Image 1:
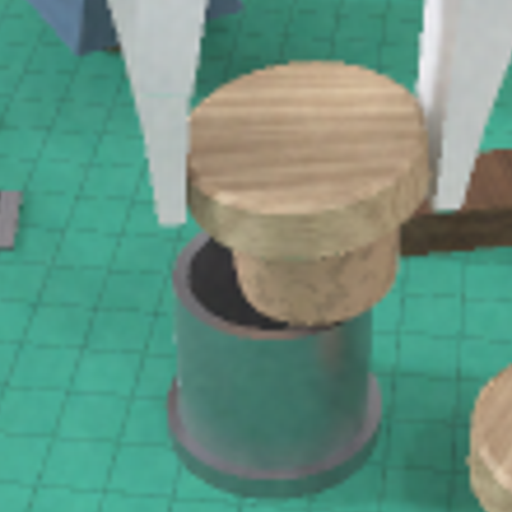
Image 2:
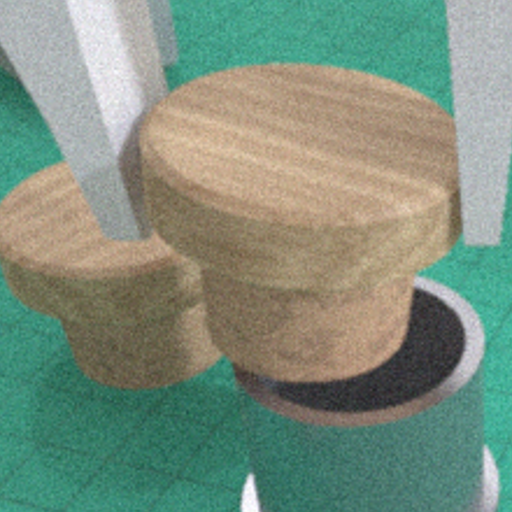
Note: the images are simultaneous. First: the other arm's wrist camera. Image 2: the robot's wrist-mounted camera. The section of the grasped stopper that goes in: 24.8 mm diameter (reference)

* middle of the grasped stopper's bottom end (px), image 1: (318, 270)
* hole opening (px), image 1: (273, 273)
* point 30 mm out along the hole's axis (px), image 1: (272, 104)
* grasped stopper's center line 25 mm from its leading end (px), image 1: (301, 134)
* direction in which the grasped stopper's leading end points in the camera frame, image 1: [0.09, 0.78, 0.62]
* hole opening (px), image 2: (360, 341)
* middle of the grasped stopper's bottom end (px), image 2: (309, 319)
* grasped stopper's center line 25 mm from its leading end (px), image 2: (313, 139)
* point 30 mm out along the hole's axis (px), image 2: (341, 122)
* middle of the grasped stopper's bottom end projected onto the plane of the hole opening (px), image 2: (310, 328)
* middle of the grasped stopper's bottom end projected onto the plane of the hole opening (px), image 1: (318, 277)
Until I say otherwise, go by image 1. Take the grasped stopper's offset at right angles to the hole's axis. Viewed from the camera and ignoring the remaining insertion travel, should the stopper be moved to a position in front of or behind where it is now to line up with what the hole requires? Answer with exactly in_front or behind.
behind
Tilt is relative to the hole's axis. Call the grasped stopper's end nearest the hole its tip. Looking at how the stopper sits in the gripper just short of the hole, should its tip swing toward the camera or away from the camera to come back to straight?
Its tip should swing 2.1° toward the camera.
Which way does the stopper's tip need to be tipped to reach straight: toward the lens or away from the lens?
Toward the lens, by 2.1°.
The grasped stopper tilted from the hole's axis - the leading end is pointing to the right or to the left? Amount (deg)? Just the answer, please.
right, 6.0°
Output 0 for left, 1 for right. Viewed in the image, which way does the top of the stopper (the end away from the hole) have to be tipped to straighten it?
1
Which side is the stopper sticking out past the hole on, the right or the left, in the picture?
right
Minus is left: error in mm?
6.6 mm
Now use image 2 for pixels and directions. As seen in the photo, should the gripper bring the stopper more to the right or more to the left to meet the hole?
It should bring it more to the right.
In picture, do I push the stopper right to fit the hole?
Yes
